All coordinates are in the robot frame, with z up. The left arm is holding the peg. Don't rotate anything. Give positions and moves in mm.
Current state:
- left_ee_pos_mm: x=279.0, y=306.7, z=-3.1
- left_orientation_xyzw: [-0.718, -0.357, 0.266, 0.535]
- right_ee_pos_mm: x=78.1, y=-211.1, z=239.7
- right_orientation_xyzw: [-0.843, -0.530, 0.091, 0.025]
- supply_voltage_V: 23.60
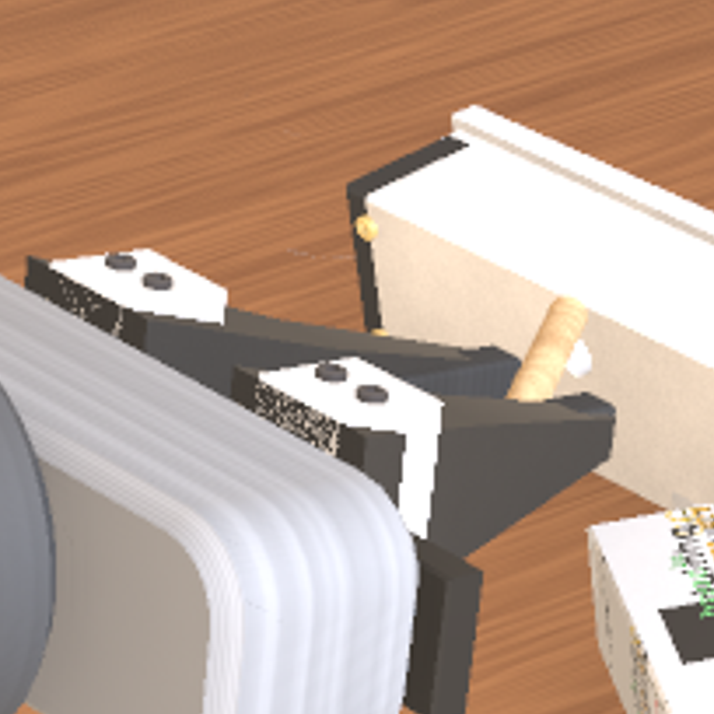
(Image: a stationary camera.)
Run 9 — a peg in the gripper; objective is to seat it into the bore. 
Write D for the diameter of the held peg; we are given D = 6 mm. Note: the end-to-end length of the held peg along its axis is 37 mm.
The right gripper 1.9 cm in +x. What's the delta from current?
x=19.0, y=0.0, z=0.0
